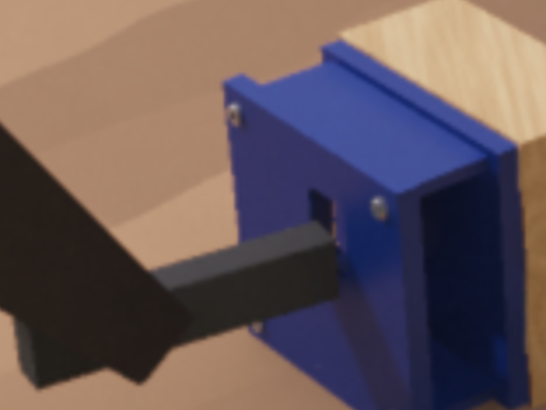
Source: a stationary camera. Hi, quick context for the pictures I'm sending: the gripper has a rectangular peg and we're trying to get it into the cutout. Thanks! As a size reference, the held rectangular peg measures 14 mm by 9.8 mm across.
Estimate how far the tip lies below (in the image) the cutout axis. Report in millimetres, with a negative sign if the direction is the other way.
5.0
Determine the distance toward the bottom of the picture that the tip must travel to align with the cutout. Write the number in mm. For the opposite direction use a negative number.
-5.0
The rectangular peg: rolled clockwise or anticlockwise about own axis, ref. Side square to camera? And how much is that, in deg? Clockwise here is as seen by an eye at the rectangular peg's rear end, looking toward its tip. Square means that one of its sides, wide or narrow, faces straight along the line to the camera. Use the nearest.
32.8 degrees clockwise
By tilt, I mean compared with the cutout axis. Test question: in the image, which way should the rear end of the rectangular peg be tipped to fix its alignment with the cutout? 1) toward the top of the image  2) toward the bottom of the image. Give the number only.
2
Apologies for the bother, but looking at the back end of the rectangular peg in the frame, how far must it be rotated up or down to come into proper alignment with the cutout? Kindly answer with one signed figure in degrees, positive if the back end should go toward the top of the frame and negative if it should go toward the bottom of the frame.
-5.0°
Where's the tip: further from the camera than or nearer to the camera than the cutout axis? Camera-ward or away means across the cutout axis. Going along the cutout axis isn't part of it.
further
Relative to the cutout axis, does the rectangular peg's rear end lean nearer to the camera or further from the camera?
further
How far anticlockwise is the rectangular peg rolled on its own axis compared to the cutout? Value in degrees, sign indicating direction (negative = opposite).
0.0
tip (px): (327, 259)
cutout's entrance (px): (328, 232)
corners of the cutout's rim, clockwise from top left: (309, 187), (342, 209), (347, 277), (314, 254)
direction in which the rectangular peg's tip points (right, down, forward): [0.82, -0.27, 0.50]
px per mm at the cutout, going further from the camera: 2.3
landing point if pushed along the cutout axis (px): (330, 258)
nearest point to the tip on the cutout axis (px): (324, 233)
